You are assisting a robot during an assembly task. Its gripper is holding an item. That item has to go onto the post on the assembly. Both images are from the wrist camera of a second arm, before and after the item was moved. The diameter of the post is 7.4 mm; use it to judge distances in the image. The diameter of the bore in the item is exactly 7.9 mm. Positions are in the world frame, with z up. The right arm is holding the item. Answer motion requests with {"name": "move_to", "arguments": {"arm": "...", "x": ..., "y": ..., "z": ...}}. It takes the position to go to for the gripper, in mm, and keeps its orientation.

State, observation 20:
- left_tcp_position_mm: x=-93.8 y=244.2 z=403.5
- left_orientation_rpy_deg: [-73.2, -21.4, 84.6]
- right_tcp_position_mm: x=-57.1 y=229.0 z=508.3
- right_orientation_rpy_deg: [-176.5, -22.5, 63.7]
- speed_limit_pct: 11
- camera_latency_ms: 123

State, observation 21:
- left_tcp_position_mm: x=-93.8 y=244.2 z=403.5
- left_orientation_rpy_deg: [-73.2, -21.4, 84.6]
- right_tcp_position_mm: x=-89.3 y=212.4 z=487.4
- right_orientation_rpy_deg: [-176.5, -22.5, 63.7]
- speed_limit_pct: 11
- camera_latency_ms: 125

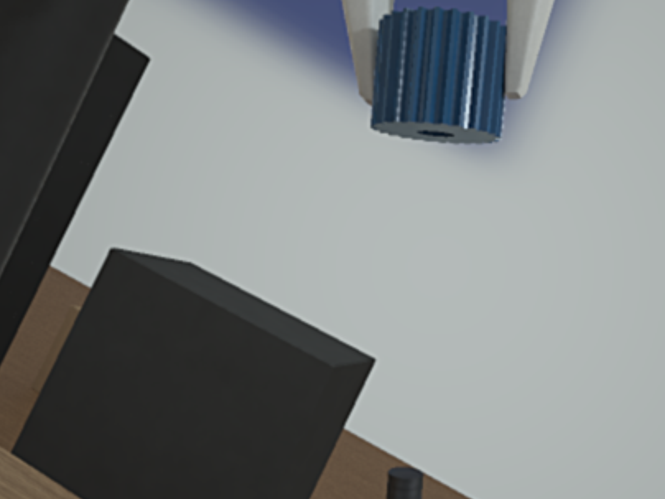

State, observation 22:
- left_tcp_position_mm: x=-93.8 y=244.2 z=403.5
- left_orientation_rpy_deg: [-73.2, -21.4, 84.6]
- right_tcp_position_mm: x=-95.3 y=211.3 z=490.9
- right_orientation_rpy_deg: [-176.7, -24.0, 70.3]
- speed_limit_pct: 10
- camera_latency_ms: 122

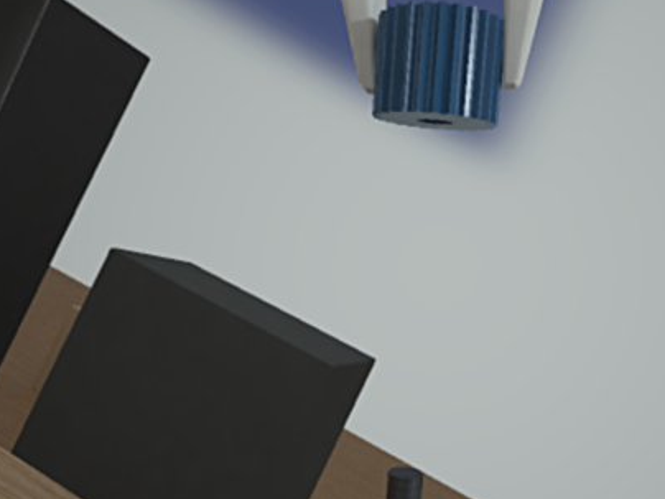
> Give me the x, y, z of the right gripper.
x=-95.3 y=211.3 z=490.9

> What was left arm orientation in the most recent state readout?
[-73.2, -21.4, 84.6]
